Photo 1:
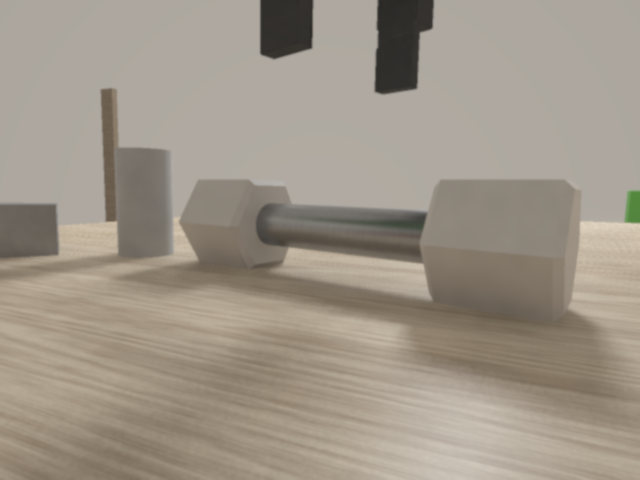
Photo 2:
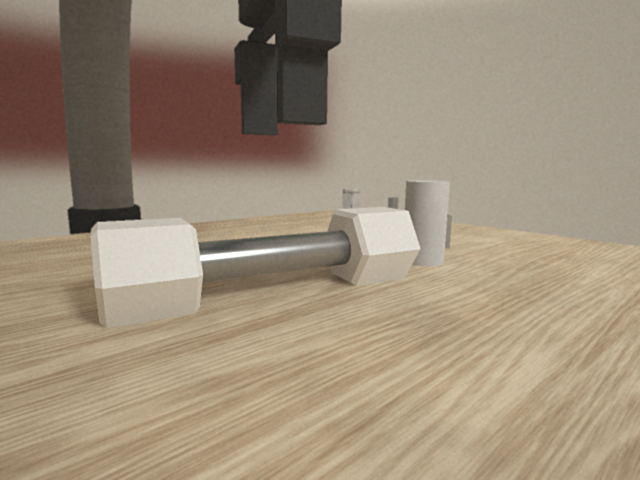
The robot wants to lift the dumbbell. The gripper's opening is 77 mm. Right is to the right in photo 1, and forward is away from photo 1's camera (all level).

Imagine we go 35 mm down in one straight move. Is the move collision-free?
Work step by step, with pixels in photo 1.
Path of the gripper's tip: [348, 74] to [346, 147]
Height above the table: 101 mm to 66 mm
Nothing is in the way.
Answer: Yes
